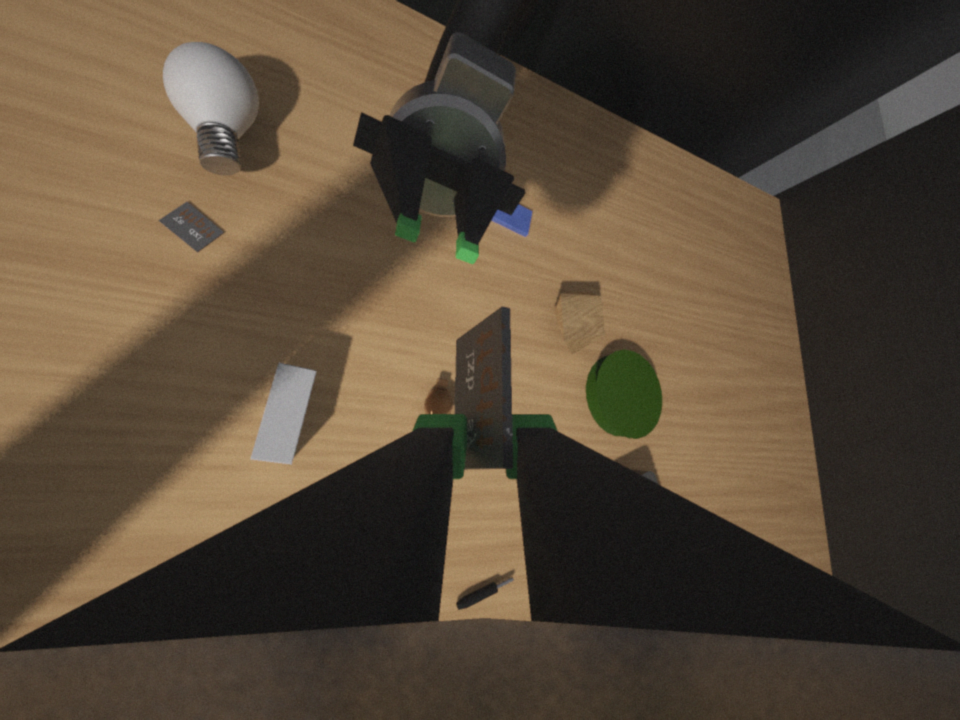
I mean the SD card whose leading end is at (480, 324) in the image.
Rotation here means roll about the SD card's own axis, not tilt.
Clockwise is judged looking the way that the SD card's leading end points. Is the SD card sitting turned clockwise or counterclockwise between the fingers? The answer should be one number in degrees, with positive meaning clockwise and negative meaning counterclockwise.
+27
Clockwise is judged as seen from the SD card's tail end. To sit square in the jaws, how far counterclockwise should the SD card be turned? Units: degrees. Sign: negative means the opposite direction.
+27
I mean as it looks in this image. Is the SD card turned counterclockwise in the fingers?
No
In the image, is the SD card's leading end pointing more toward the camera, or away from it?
Away
